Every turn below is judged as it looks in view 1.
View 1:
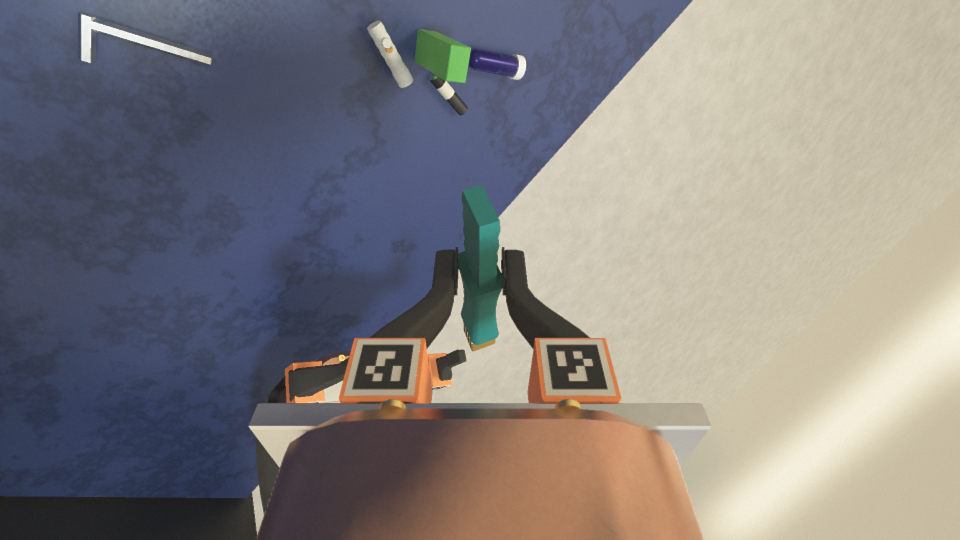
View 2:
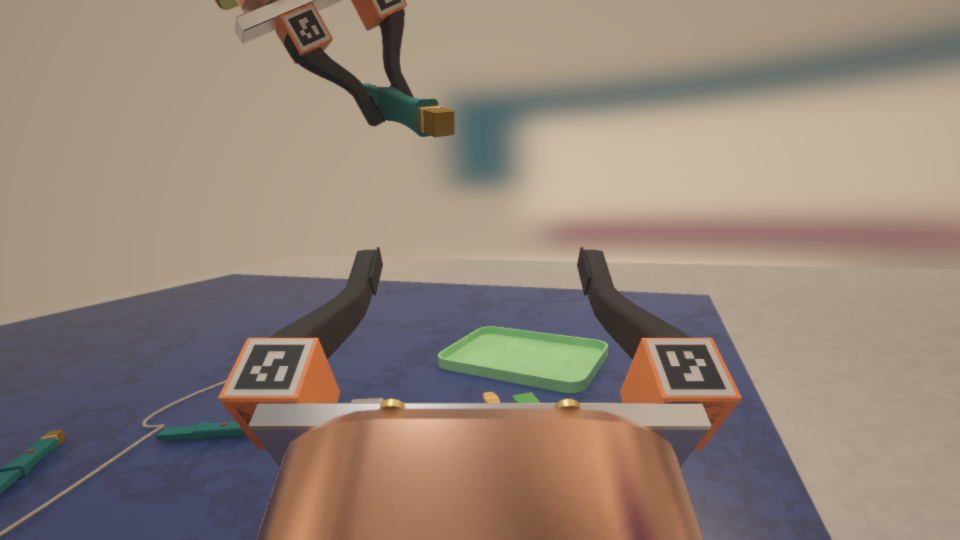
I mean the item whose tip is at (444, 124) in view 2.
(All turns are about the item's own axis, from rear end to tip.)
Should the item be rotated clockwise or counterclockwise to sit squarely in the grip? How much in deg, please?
clockwise, 20.9°
